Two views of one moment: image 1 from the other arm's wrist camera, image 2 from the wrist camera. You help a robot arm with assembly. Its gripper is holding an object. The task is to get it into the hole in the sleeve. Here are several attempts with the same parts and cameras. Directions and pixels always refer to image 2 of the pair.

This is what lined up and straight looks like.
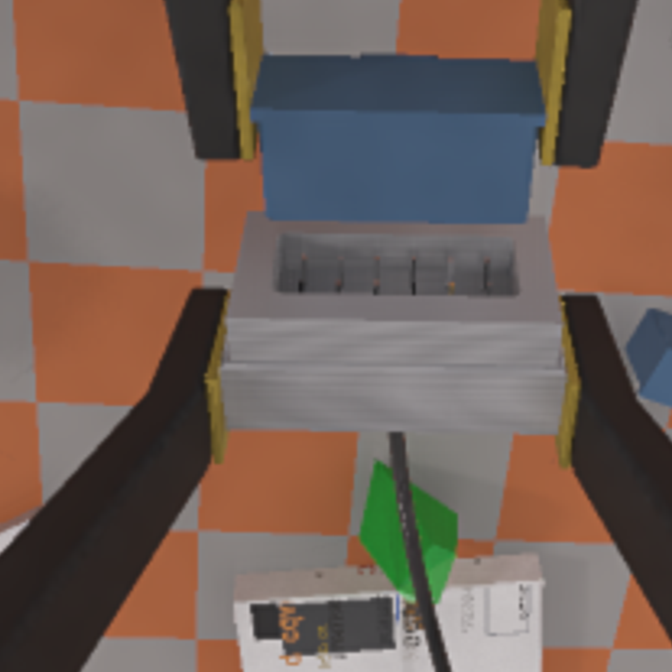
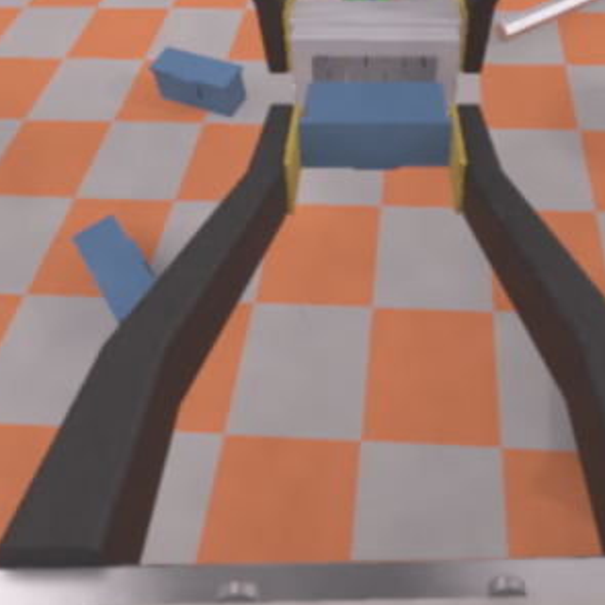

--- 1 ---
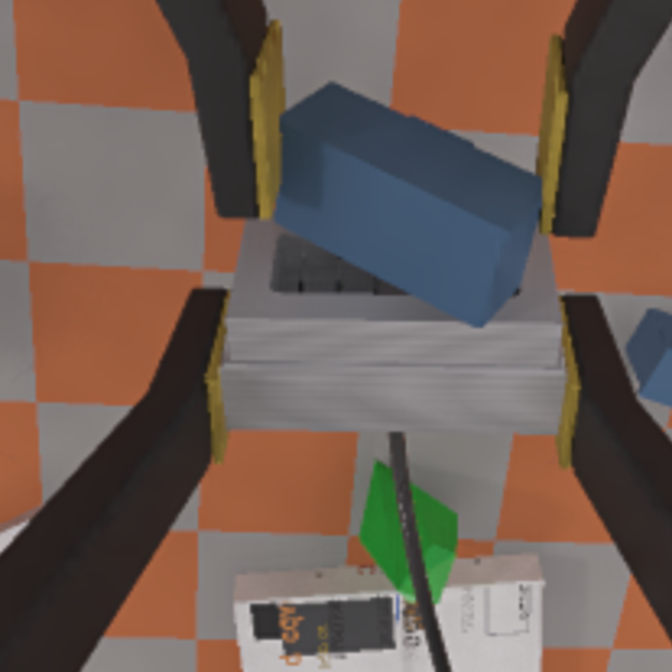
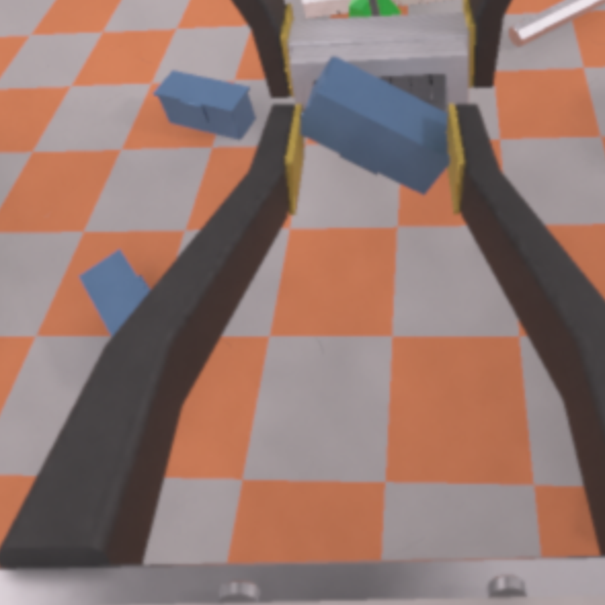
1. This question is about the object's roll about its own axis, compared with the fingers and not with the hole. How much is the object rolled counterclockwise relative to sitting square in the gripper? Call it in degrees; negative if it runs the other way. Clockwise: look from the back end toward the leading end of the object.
-28
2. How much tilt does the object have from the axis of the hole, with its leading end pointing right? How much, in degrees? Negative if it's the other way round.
+7
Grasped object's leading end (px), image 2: (381, 102)
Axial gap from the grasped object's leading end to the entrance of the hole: 2.5 mm

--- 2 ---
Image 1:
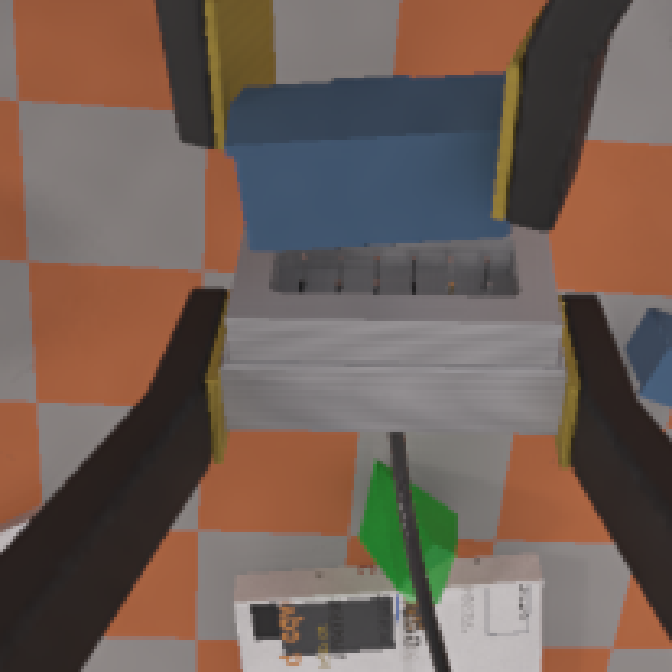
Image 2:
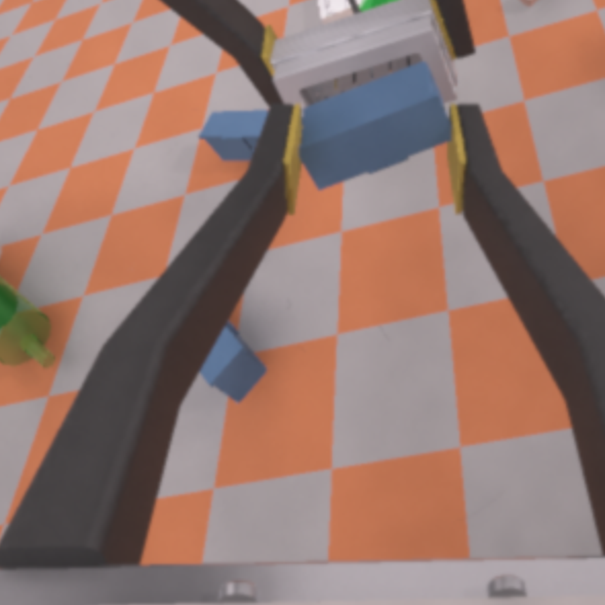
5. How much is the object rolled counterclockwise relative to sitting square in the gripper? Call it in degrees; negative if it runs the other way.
+23
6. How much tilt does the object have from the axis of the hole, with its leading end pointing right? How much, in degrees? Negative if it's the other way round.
-3
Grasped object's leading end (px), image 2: (372, 103)
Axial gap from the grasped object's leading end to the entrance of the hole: 11.3 mm

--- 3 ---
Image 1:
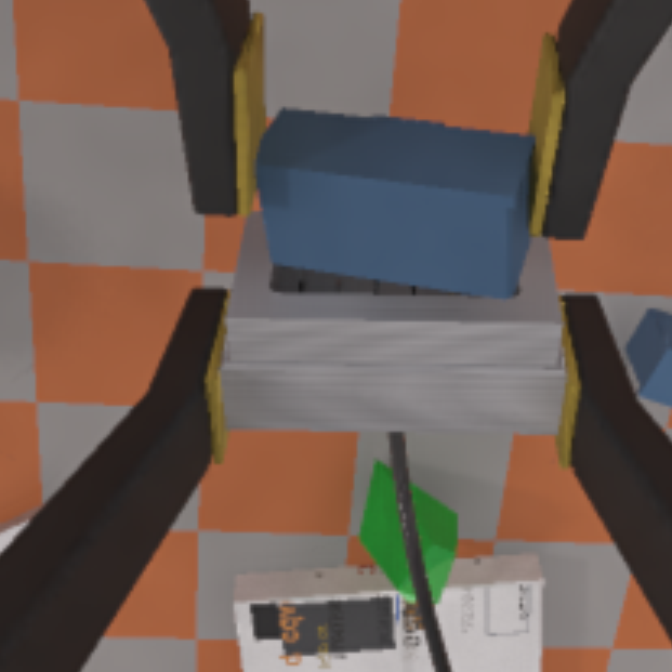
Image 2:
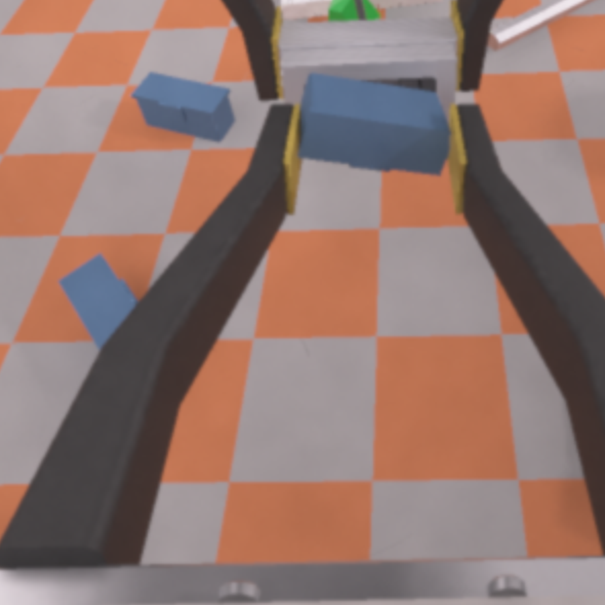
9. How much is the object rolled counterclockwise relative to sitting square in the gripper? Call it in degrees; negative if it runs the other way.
-16
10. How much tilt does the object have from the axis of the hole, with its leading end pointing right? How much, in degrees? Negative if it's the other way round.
-5
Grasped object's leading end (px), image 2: (368, 102)
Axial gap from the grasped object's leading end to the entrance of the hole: 4.2 mm

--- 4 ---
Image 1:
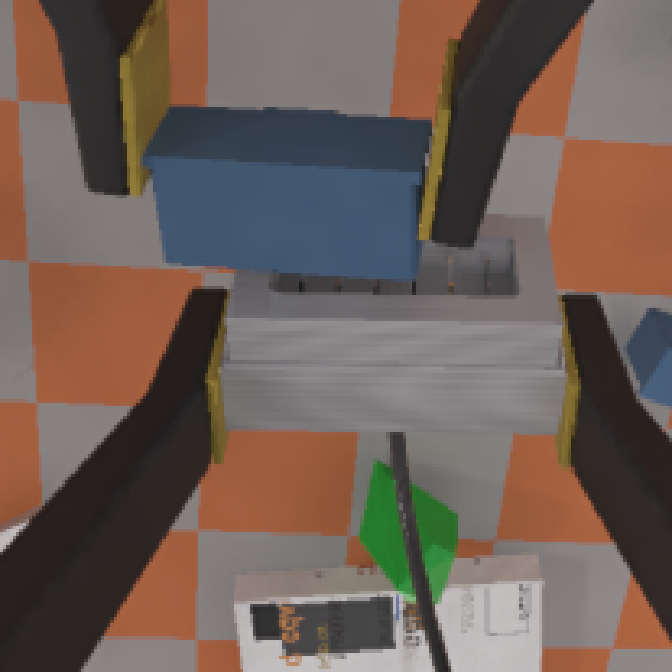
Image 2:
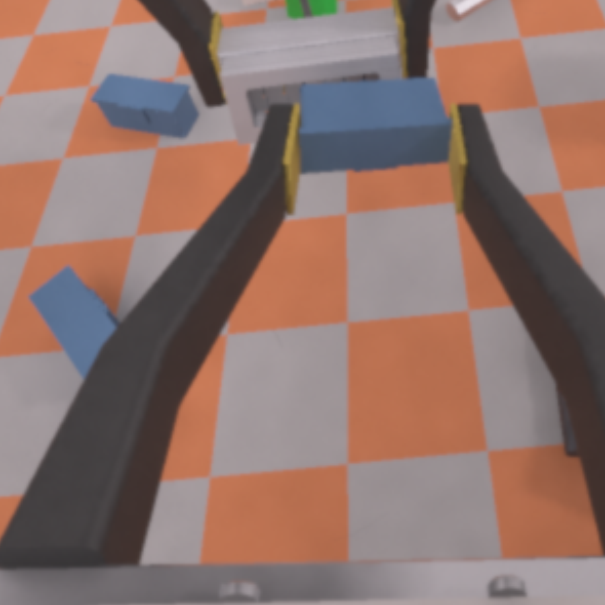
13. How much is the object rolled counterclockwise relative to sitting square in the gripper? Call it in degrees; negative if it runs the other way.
-2
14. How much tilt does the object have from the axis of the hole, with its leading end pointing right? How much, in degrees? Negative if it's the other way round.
-2
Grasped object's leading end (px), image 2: (368, 99)
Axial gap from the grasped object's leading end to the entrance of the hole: 5.0 mm

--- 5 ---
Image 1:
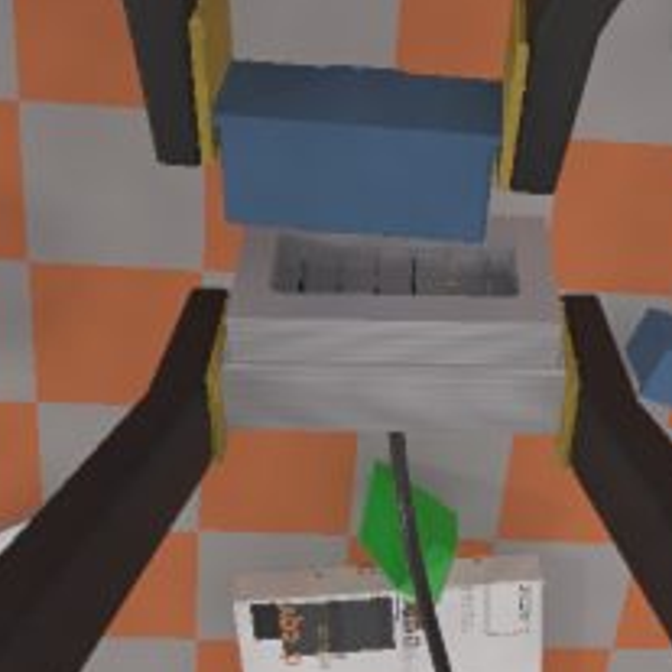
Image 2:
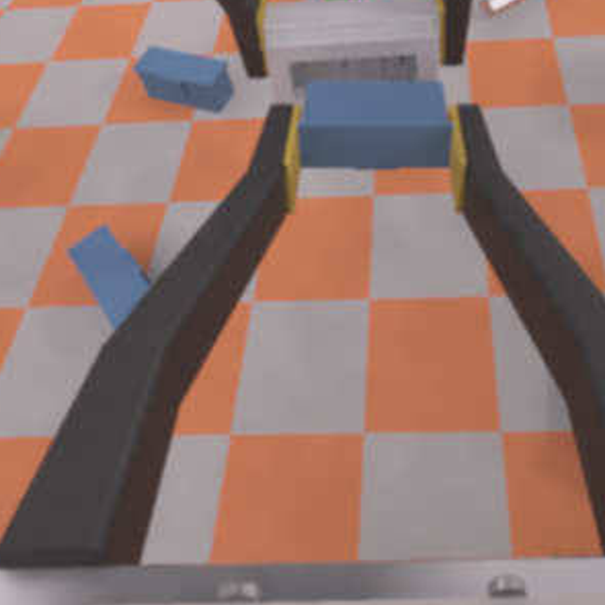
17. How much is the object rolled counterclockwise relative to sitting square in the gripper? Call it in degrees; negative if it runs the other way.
0
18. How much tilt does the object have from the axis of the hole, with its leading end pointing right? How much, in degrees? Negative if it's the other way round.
+2
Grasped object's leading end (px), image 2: (375, 100)
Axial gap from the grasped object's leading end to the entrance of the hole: 11.9 mm
